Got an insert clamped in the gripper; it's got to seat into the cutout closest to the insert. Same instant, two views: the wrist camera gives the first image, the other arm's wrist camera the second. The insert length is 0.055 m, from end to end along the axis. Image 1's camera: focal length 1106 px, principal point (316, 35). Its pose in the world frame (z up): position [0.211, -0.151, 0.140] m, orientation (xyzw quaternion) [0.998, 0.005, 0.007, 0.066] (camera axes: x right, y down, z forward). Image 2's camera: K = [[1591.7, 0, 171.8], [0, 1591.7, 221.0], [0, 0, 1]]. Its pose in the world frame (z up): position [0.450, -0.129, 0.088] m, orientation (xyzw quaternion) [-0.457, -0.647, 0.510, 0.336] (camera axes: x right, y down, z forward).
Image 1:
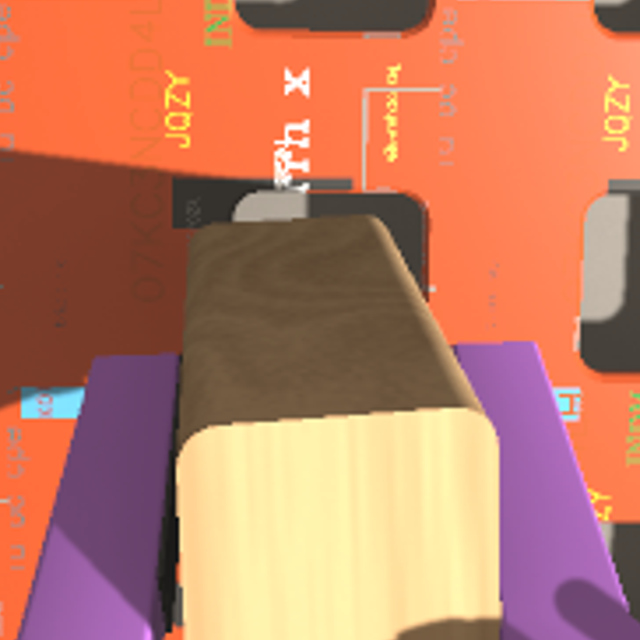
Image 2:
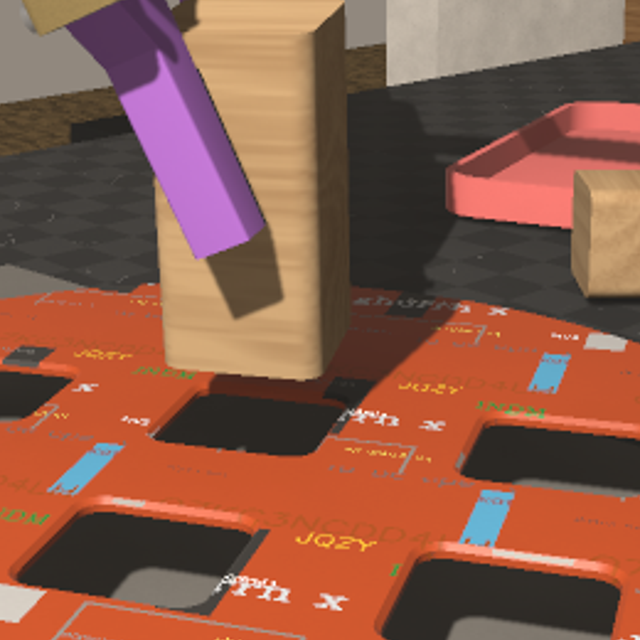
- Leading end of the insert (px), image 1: (292, 316)
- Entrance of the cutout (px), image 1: (327, 286)
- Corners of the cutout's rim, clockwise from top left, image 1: (233, 193), (424, 194), (420, 376), (233, 375)
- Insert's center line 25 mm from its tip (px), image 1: (309, 401)
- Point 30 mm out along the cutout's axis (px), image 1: (334, 378)
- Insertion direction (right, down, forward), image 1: [-0.01, -0.13, 0.99]
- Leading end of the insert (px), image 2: (259, 341)
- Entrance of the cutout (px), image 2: (251, 416)
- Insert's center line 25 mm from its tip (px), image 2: (254, 199)
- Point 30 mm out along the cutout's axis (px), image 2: (247, 242)
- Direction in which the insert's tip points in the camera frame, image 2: [0.05, 0.94, 0.33]
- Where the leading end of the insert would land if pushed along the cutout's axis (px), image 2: (261, 406)
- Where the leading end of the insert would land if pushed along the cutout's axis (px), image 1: (292, 285)
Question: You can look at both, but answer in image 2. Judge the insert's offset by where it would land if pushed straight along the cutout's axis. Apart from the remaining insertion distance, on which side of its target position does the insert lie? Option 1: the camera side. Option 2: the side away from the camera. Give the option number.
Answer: 2
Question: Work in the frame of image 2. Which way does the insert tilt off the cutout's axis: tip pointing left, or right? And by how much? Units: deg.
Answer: 1° right
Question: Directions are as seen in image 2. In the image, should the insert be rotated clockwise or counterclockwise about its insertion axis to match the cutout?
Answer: clockwise
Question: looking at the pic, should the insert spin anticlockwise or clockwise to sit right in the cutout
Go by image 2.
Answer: clockwise
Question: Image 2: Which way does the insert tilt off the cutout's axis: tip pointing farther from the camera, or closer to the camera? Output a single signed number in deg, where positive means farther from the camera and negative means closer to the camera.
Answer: 5
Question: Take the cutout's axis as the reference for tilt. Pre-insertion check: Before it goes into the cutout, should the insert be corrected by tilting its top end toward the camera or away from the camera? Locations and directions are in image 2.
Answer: Its top end should be tilted 5° away from the camera.
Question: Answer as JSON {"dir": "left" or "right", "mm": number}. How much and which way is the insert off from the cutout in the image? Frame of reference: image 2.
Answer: {"dir": "right", "mm": 1.7}
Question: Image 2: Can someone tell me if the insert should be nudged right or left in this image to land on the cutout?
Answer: It should be nudged left.
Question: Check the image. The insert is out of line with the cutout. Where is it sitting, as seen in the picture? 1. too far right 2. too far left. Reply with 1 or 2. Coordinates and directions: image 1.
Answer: 2
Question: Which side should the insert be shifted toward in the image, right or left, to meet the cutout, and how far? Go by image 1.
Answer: Right, 5.0 mm
